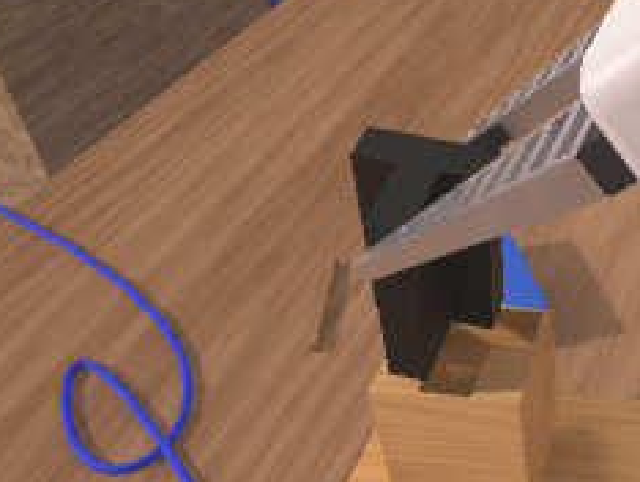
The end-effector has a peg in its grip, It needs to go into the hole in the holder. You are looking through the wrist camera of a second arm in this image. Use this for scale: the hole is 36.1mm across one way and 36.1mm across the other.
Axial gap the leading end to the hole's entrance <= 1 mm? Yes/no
No
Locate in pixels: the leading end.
(428, 331)
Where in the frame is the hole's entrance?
(463, 348)
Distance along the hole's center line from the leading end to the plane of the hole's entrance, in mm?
9 mm
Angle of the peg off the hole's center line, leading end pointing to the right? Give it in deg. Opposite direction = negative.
-3
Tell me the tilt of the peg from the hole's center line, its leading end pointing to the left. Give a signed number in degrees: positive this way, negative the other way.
3
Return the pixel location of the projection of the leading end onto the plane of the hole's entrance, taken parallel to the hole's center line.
(433, 358)
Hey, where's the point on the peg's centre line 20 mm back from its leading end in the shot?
(422, 277)
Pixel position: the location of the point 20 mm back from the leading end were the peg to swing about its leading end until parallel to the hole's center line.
(415, 268)
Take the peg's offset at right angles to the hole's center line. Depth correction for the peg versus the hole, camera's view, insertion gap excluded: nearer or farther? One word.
farther
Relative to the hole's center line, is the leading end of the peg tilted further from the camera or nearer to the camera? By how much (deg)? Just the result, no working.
10° further
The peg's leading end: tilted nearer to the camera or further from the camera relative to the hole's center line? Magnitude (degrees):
10° further
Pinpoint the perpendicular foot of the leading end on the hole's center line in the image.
(459, 321)
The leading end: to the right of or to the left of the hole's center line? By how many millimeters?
8 mm left
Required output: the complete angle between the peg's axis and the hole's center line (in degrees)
10
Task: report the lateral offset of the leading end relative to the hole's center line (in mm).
9
